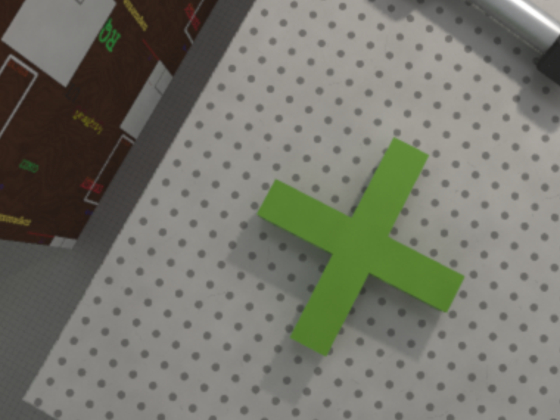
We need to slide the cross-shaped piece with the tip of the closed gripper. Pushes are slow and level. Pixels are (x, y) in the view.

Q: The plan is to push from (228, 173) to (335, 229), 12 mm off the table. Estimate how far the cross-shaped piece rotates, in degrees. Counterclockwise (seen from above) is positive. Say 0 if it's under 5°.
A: 0
